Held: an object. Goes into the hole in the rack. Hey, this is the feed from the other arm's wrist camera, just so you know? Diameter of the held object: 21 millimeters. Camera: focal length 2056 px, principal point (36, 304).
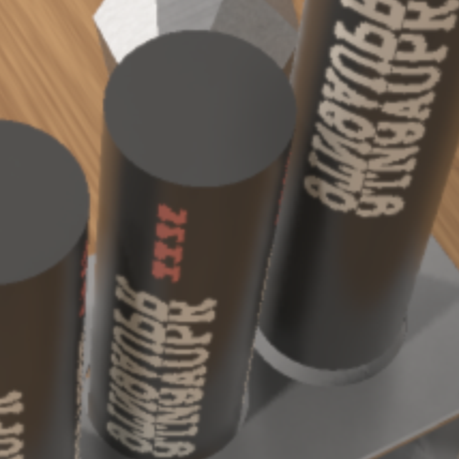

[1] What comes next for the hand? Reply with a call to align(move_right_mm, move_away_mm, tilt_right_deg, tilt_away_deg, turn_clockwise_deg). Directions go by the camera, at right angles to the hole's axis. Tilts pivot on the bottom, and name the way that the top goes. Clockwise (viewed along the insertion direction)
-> align(0.0, -0.1, 0, 0, 0)
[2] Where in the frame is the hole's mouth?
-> (325, 315)
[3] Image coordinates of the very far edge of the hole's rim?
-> (341, 249)
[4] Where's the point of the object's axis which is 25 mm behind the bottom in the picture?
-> (352, 203)
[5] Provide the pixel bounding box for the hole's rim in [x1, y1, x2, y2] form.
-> [244, 246, 406, 386]
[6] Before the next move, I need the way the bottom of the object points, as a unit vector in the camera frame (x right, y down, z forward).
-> [0.00, 0.51, 0.86]
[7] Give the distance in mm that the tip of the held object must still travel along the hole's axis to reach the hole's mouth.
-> 3 mm
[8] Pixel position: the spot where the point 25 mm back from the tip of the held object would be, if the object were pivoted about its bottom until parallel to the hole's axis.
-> (352, 203)
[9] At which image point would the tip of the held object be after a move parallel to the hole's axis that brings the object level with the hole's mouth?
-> (325, 314)
